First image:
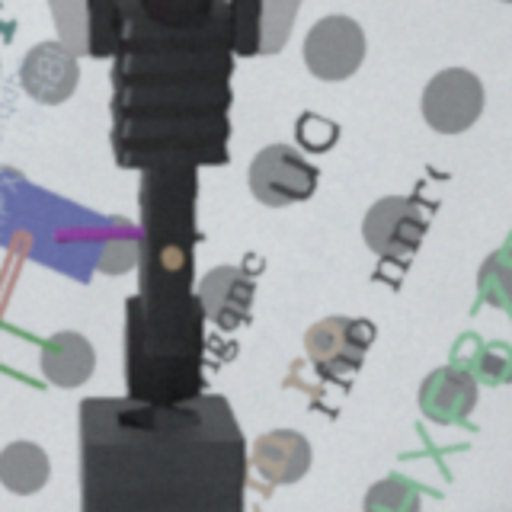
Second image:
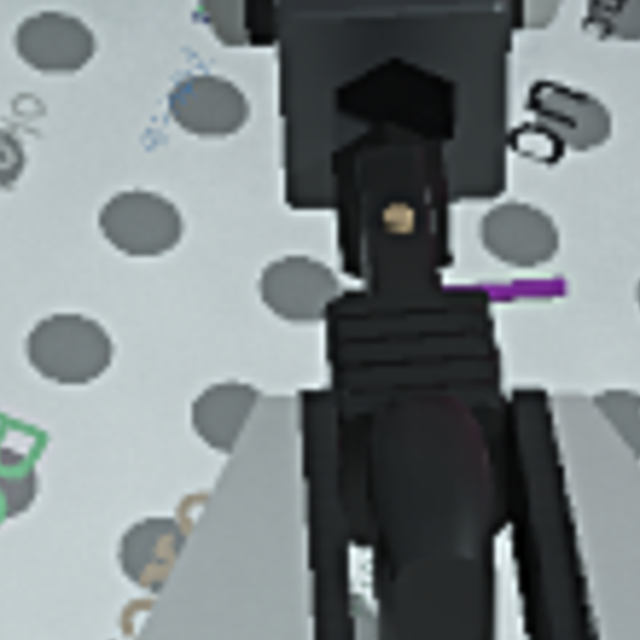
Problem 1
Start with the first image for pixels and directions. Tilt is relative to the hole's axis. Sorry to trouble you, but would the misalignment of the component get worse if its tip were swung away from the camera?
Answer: Yes
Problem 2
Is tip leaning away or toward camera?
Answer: away
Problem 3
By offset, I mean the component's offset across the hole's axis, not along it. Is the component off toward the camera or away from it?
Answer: away
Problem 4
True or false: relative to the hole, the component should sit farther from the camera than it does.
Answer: False
